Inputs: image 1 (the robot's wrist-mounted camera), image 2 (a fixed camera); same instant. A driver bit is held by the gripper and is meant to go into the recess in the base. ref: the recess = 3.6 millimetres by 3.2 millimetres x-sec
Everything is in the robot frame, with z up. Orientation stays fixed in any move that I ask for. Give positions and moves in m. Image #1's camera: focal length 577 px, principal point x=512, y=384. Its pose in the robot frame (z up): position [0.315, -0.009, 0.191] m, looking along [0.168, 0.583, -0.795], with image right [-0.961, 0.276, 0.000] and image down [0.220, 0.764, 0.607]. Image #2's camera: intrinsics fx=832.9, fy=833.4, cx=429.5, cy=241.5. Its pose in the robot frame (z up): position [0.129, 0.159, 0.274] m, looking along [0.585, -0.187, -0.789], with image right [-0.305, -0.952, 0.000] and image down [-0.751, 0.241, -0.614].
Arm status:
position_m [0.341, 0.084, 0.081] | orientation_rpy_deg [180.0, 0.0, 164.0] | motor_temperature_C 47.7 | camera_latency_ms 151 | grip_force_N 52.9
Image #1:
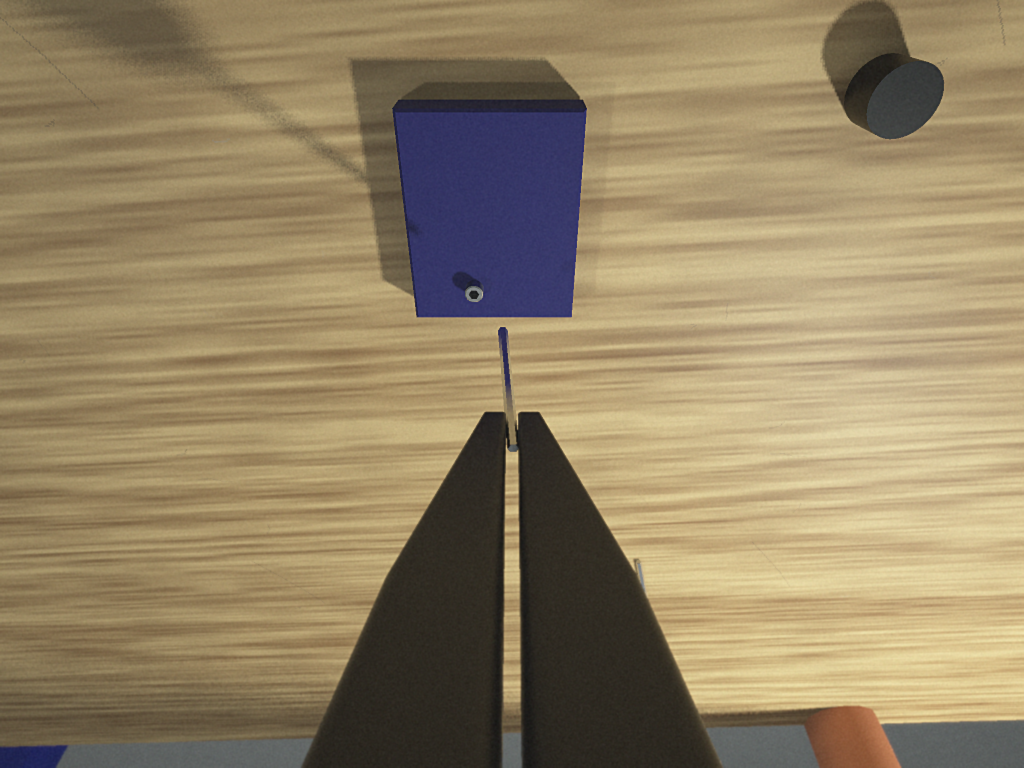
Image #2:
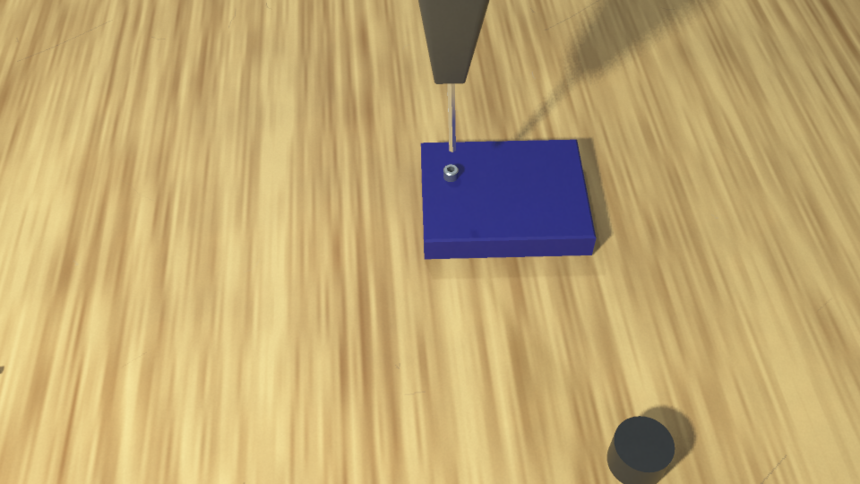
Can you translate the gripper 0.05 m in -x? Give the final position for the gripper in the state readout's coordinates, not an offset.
[0.291, 0.084, 0.081]
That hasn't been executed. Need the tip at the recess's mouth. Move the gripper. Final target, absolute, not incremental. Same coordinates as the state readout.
[0.351, 0.081, 0.059]
